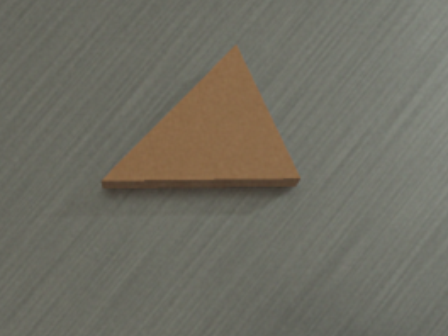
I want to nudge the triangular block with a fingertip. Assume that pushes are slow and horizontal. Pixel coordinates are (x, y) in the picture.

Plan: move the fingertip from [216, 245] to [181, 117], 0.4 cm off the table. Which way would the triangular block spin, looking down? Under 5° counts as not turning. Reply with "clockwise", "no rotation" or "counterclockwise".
clockwise
